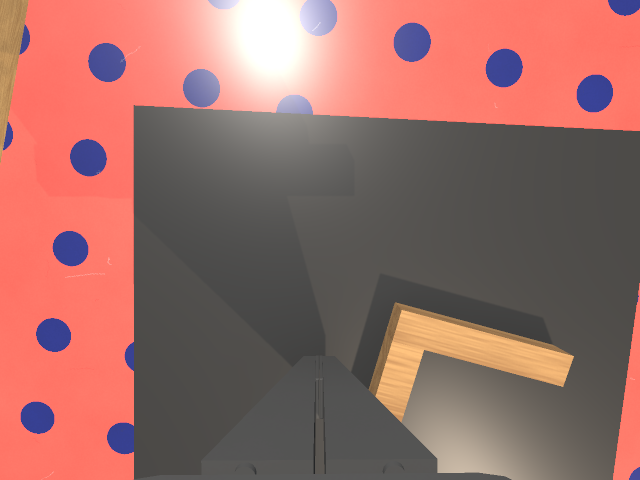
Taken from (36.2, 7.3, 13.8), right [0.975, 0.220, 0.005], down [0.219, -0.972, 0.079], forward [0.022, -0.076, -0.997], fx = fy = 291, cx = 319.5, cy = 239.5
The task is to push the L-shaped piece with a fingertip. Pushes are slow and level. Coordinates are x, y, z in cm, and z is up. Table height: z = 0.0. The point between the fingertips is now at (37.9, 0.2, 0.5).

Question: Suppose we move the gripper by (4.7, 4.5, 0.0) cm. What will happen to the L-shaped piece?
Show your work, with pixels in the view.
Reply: The push goes from (319, 372) to (438, 302).
In the view, it goes mostly right.
The center of mass is at (444, 359).
The push's line passes above the center of mass.
Pushing right, above the center of mass, turns it clockwise.
Answer: It slides, and turns clockwise by about 15° (seen from above).

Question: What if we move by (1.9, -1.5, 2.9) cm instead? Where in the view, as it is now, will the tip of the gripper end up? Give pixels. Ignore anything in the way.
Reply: (359, 461)
